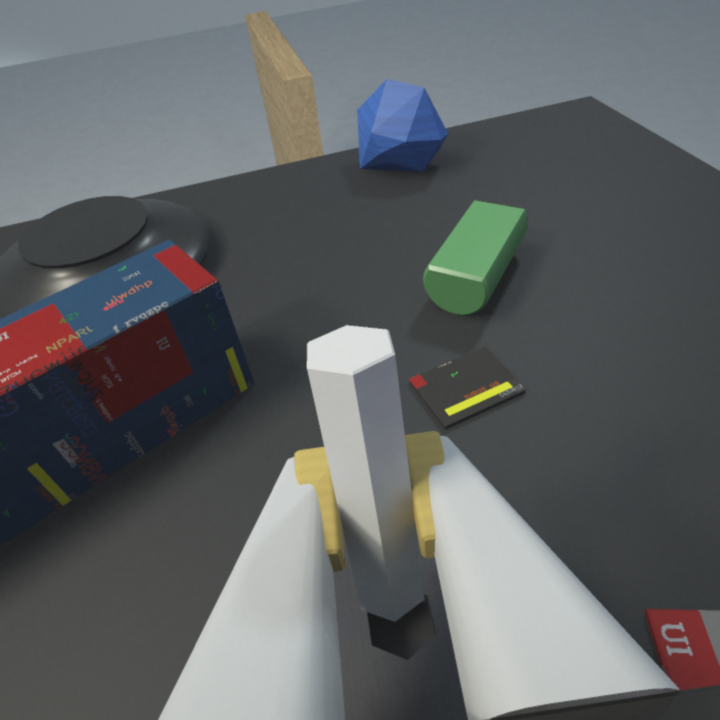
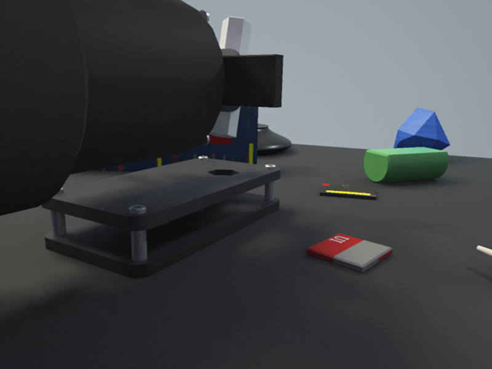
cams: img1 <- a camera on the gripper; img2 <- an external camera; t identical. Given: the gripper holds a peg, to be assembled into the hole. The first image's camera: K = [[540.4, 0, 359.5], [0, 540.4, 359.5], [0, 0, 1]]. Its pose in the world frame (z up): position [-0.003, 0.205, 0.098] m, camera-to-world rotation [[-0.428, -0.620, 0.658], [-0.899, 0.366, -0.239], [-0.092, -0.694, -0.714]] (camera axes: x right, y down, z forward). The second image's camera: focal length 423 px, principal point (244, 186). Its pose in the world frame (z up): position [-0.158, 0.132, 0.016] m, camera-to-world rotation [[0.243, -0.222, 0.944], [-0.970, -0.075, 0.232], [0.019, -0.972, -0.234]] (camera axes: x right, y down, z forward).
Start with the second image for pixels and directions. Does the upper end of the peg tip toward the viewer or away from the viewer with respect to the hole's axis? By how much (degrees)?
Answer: away, 12°
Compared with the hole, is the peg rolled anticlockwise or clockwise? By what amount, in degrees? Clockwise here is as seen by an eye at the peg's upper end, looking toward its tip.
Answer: clockwise, 2°
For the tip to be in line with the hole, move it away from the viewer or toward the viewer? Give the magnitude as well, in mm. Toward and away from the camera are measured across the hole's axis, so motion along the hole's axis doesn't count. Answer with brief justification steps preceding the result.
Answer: The second image: tip at (221, 135), hole at (223, 172)
The first image: tip at (390, 589), hole at (400, 619)
Let g be the gap along the axis, d the offset away from the second image's camera, and s the offset to the right in the second image
s ≈ -1.1 mm
In the second image it looks 17.4 mm out along the axis: 0.98 g + 0.2 d = 17.4
In the first image it looks 5.5 mm out along the axis: 0.32 g + 0.74 d + 0.59 s = 5.5
Solving: g = 17.6 mm, d = 0.7 mm
=> toward, 0.7 mm
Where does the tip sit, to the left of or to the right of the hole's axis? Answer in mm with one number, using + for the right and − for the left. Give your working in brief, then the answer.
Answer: Tip at (221, 135), hole at (223, 172)
Gap along the axis ≈ 17.6 mm
Pushed straight in, it lands at (221, 172)
Its miss has a component of 2.2 px to the left
Scale that way ≈ 2.06 px/mm
Offset = 2.2 / 2.06 = 1.1 mm
=> -1.1
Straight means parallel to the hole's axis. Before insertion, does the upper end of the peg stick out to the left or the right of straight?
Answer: right
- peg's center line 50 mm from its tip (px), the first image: (353, 373)
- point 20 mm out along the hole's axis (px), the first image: (396, 583)
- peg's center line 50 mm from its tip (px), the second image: (236, 31)
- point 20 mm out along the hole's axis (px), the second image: (223, 130)
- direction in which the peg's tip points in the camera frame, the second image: [-0.14, 0.99, 0.01]
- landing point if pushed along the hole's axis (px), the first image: (394, 621)
